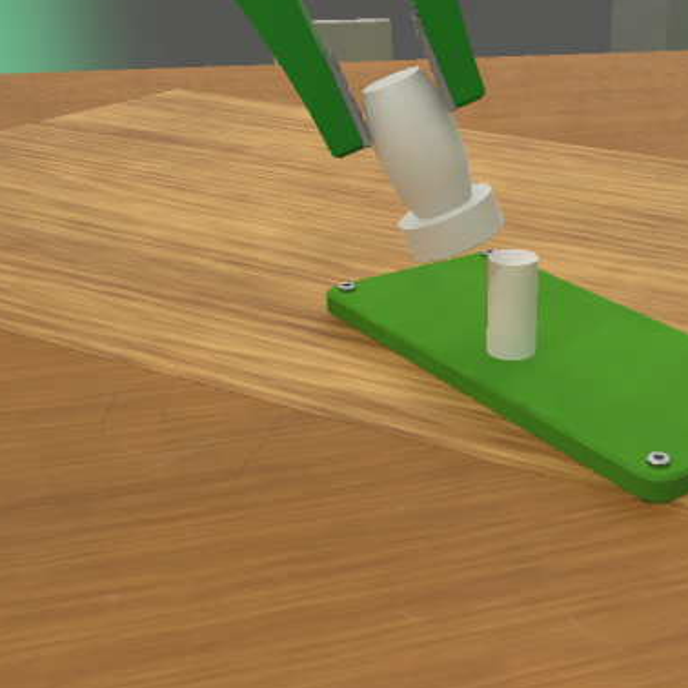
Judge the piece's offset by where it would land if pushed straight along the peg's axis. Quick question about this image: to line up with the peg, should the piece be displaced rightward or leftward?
It should be displaced rightward.
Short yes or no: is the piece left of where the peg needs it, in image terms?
Yes
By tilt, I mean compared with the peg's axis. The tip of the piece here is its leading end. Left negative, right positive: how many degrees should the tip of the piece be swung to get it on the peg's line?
-22°
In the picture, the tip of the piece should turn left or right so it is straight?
left
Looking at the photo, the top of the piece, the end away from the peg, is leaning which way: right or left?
left
